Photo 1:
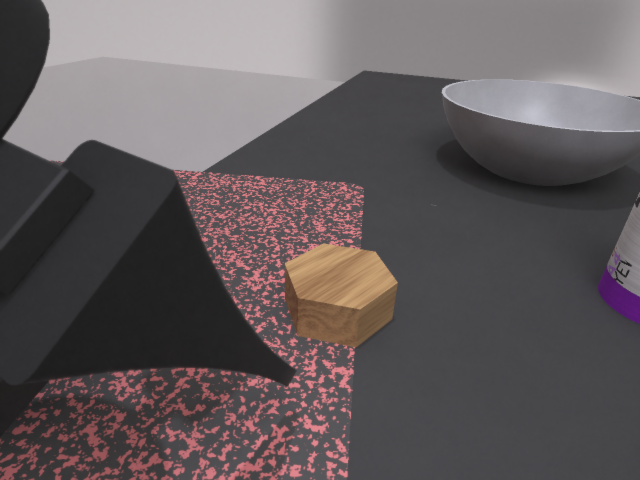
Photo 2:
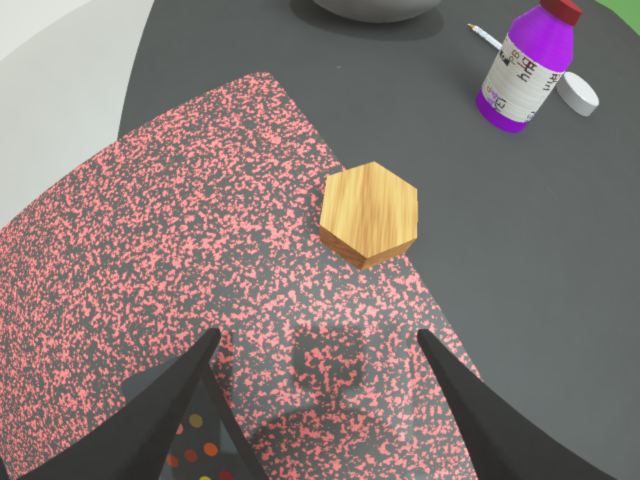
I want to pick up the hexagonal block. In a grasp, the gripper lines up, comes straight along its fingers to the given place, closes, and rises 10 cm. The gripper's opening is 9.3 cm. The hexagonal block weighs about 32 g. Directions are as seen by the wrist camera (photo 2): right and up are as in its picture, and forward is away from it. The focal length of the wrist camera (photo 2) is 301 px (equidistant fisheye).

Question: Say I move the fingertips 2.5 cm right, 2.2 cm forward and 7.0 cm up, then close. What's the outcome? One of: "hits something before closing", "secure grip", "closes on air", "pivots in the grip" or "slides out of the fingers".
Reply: closes on air

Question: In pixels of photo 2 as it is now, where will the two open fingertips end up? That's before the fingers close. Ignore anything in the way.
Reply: [277, 190] and [447, 194]
